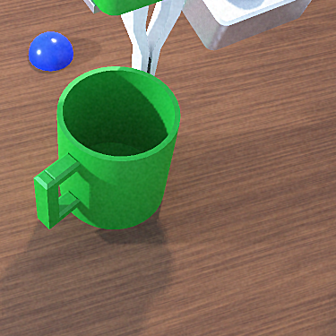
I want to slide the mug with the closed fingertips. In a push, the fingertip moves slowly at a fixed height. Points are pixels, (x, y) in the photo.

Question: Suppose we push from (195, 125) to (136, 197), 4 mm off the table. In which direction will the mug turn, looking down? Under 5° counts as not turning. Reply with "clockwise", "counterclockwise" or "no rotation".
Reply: clockwise
